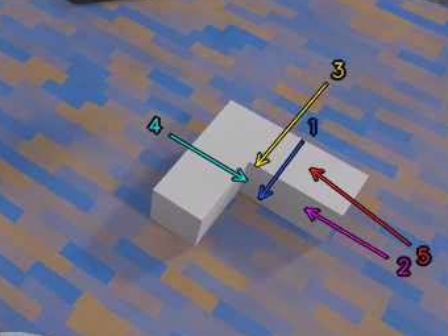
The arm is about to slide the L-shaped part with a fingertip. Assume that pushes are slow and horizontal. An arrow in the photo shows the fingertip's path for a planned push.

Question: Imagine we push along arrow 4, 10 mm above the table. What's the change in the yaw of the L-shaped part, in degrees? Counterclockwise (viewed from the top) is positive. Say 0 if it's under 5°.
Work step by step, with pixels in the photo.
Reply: The push goes from (170, 135) to (245, 179).
In the photo, it goes mostly right.
The center of mass is at (249, 176). Projected to the push's height, it's at (247, 180).
The push's line passes through the center of mass.
Pushing right, through the center of mass, slides it with almost no turn.
Answer: 0
